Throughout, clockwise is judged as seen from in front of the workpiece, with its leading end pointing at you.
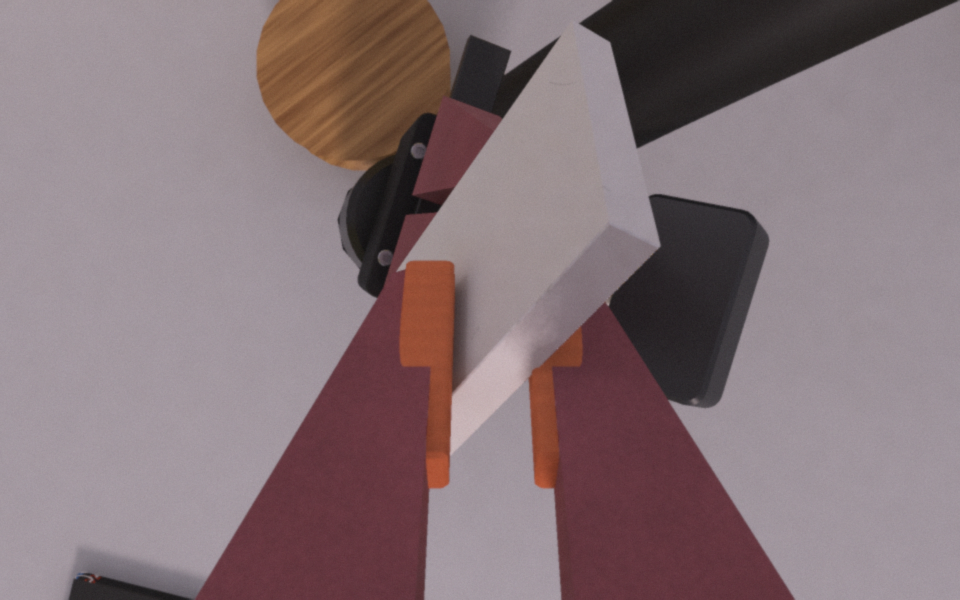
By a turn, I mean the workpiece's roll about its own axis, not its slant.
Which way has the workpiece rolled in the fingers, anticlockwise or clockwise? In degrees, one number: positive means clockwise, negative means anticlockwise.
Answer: -30.4
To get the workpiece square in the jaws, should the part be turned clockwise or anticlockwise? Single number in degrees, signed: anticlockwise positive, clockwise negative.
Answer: -30.4
